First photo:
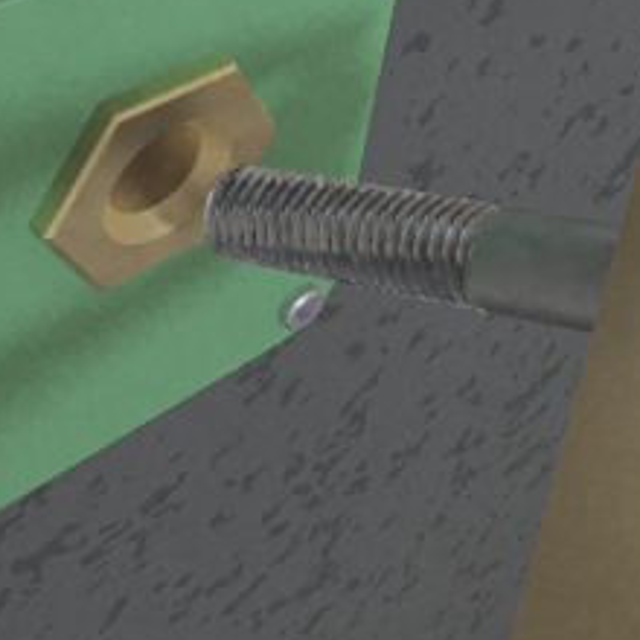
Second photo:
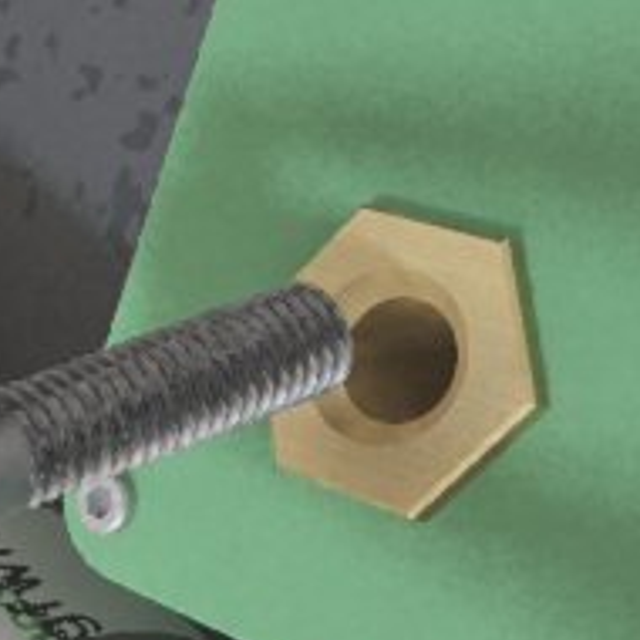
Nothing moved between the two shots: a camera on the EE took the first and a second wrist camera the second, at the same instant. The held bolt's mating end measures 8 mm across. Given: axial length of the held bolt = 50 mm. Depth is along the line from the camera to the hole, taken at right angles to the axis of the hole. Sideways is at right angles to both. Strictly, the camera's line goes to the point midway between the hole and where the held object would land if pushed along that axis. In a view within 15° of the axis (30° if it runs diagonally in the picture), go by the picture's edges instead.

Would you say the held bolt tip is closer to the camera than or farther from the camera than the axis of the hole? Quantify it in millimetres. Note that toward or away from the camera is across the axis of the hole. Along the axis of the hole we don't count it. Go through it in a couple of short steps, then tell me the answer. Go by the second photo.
The second photo: leading end at x=312, y=335, hole at x=384, y=356
The first photo: leading end at x=236, y=210, hole at x=169, y=182
Let g be the gap along the axis, d the offset away from the second photo's camera, and s the offset downward in the second photo
s ≈ -0.1 mm
In the second photo it looks 4.8 mm out along the axis: 0.53 g + 0.85 d = 4.8
In the first photo it looks 5.3 mm out along the axis: 0.85 g + 0.28 d - 0.45 s = 5.3
Solving: g = 5.4 mm, d = 2.3 mm
Answer: 2.3 mm farther

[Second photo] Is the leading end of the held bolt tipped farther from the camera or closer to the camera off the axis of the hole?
closer

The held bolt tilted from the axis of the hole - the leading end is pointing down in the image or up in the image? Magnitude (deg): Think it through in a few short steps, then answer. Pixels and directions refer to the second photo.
Leading end at x=312, y=335
20 mm back along its center line: x=73, y=424
If it were straight, that would be at x=127, y=286
The difference has a component of 149.4 px down in the image
At about 16.25 px/mm, that's 149.4 / 16.25 = 9.2 mm
Its back end leans asin(9.2 / 20) = 27° that way, so its leading end points up in the image
Answer: 27 degrees up
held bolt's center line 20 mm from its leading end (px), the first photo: x=434, y=247
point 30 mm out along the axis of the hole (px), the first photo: x=431, y=419
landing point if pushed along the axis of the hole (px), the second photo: x=356, y=347
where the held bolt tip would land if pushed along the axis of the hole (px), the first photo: x=192, y=171

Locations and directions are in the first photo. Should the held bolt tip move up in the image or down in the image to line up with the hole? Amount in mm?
1.8 mm down
